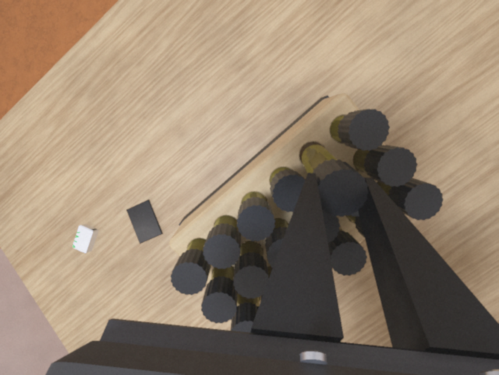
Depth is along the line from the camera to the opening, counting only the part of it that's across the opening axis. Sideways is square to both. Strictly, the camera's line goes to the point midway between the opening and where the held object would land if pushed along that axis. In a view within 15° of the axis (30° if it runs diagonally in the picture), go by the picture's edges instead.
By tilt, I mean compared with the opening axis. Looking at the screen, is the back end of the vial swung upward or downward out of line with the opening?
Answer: downward

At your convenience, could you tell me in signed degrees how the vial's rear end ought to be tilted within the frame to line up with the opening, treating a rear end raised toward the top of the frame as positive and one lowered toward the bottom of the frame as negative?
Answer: +8°
